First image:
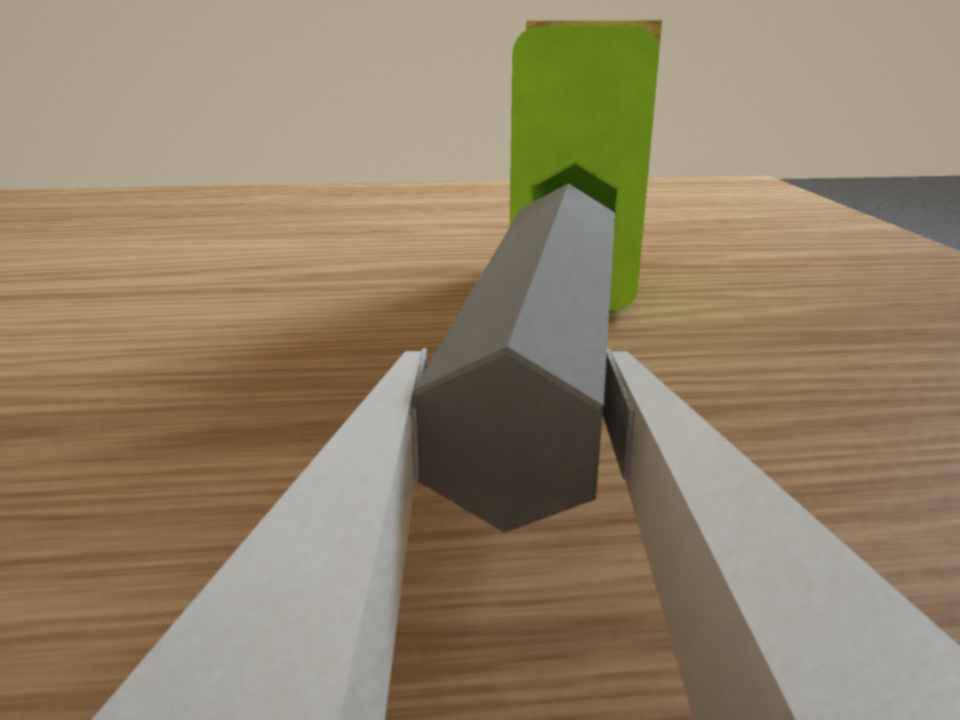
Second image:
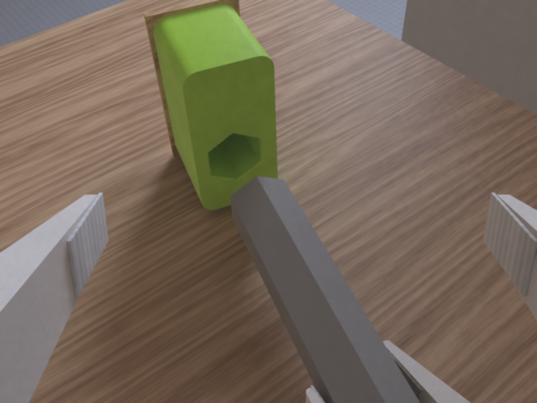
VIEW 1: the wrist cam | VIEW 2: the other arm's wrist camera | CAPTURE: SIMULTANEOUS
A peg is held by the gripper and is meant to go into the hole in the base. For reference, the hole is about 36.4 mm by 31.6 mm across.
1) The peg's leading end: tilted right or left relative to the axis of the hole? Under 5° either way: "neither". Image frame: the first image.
neither
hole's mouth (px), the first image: (573, 213)
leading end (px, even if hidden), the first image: (565, 237)
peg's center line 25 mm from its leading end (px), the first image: (559, 257)
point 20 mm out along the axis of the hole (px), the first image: (569, 225)
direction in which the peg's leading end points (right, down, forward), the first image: [0.18, -0.40, 0.90]
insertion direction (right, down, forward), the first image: [0.18, -0.40, 0.90]
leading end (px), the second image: (257, 198)
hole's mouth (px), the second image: (235, 157)
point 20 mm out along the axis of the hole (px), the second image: (247, 179)
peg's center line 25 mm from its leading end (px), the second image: (274, 229)
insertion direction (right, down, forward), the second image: [-0.38, -0.66, 0.65]
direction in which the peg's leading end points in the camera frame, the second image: [-0.37, -0.67, 0.65]
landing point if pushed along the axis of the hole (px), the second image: (235, 158)
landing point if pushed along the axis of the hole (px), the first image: (572, 213)
